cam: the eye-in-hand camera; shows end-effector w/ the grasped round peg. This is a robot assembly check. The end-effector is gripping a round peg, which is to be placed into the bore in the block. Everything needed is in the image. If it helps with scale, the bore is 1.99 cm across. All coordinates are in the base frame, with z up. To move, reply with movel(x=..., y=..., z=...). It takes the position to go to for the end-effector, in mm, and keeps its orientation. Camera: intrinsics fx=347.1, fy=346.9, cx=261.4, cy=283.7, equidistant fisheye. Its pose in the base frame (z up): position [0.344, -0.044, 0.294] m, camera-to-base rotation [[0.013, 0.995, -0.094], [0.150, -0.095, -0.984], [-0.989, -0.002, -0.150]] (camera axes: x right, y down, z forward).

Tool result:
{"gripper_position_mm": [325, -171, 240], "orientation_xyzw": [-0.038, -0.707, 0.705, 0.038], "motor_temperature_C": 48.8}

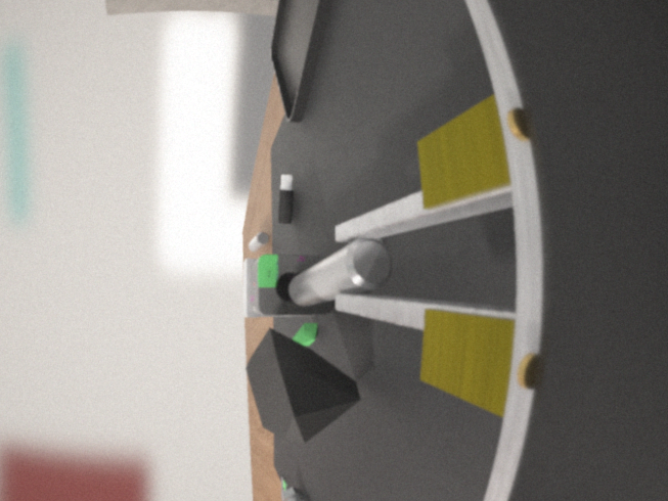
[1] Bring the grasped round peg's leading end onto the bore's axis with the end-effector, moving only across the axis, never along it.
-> movel(x=322, y=-171, z=244)
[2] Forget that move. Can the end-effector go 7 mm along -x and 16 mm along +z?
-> movel(x=318, y=-171, z=256)
